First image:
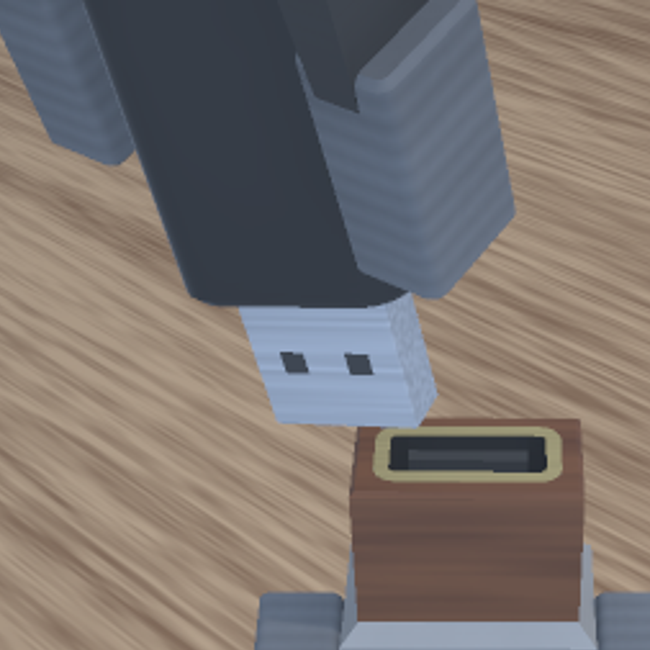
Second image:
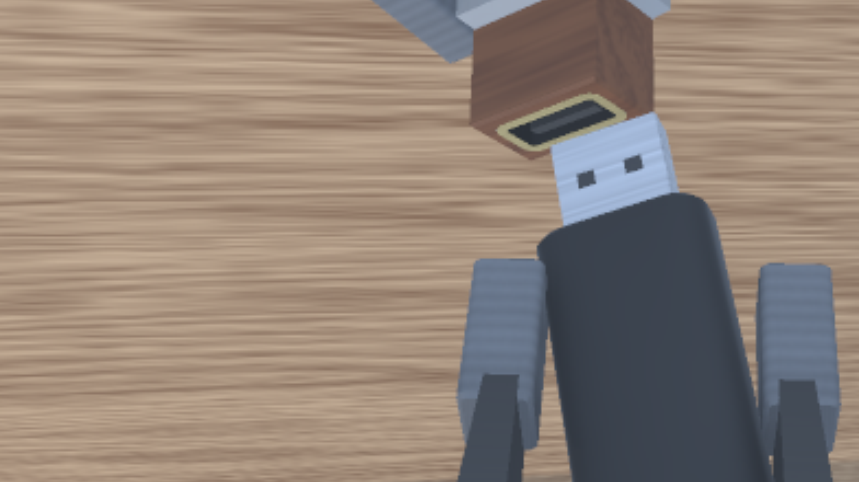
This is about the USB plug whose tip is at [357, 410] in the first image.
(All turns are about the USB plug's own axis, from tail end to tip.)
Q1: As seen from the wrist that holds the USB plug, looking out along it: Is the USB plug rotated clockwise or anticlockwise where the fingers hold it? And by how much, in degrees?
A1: Anticlockwise, 17°
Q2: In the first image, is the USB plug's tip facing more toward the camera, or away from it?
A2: Away
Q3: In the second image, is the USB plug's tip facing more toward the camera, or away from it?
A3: Away
